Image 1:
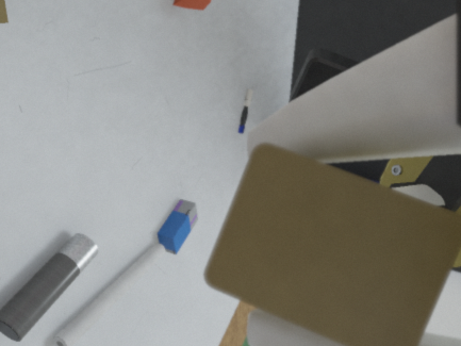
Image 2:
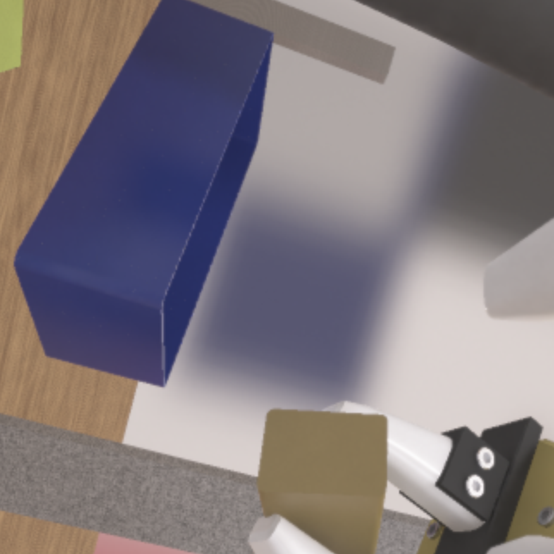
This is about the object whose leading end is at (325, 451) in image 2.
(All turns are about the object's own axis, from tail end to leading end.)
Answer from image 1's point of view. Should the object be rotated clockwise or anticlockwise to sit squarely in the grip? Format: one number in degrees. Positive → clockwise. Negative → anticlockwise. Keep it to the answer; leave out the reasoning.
-22
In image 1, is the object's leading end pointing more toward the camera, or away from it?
away
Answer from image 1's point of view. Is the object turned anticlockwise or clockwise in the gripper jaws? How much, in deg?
clockwise, 22°
